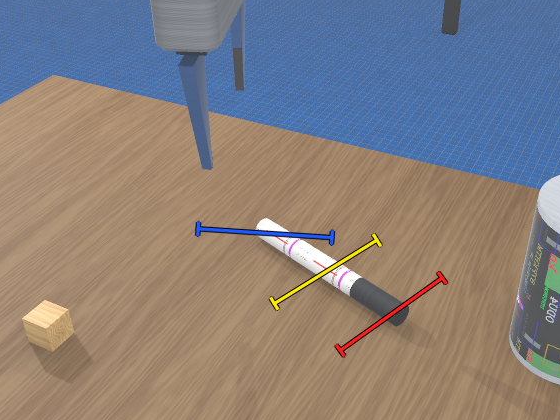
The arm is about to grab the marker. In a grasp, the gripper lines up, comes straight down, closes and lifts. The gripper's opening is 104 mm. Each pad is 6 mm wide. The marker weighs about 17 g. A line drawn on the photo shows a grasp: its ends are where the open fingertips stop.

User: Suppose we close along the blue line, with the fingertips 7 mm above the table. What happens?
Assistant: It slips out as the fingers close.
